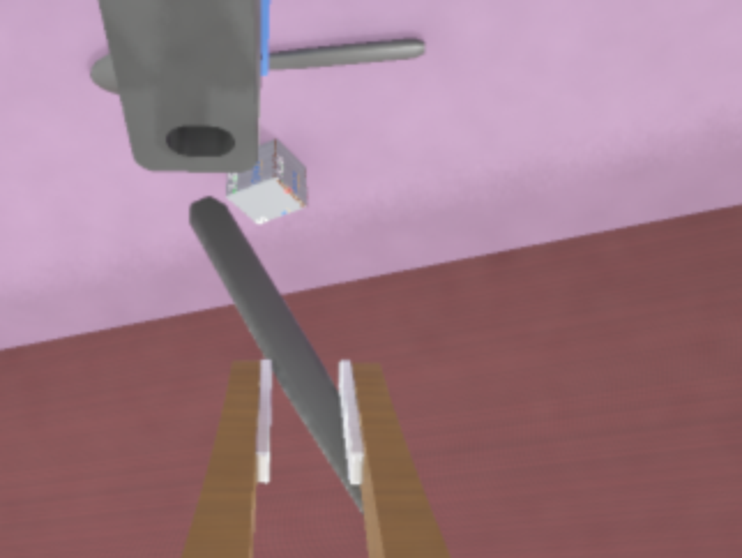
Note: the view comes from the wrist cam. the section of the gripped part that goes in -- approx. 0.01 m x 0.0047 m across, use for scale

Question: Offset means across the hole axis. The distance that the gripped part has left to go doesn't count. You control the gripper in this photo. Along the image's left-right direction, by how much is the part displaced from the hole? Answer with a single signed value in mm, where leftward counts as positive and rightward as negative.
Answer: -1.5 mm
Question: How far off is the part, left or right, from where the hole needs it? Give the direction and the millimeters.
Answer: 1.5 mm right
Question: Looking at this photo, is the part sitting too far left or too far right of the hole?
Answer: It's sitting too far right.
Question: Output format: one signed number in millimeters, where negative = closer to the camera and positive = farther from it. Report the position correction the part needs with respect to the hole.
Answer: -10.3
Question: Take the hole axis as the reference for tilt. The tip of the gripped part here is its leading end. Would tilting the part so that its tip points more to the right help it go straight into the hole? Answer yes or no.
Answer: yes
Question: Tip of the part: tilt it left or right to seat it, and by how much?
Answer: Right by 30°
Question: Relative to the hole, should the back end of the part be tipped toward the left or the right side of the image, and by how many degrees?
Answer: Toward the left side, 30 degrees
